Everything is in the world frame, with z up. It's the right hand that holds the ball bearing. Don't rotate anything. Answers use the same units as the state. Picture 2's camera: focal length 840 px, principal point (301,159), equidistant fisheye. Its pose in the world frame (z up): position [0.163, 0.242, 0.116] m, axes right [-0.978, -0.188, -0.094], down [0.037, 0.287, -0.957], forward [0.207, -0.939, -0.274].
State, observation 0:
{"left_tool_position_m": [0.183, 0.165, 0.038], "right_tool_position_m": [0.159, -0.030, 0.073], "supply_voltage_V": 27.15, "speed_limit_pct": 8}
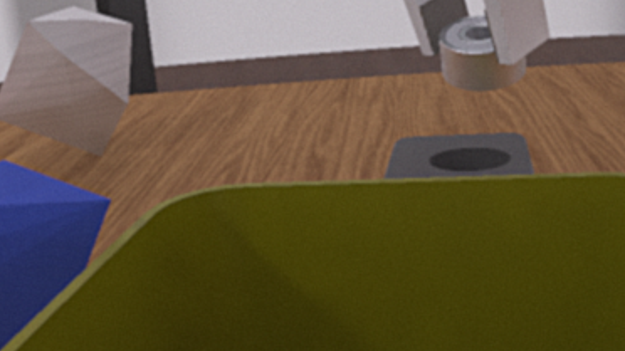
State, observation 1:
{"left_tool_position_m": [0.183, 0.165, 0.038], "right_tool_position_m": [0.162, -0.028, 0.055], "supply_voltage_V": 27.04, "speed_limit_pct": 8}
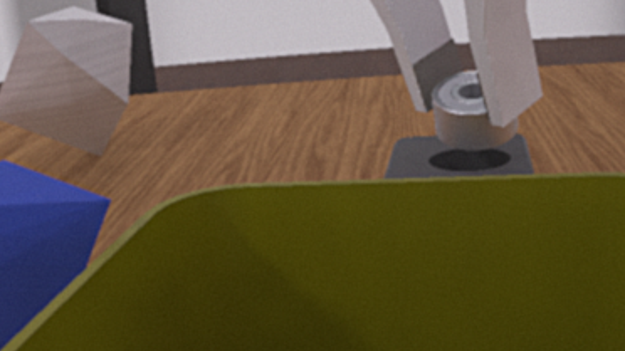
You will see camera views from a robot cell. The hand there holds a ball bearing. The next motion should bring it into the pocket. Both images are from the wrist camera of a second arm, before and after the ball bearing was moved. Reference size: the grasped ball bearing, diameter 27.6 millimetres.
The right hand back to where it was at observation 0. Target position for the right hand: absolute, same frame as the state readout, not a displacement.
[0.159, -0.030, 0.073]

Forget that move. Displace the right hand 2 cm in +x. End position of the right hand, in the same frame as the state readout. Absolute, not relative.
[0.182, -0.028, 0.055]
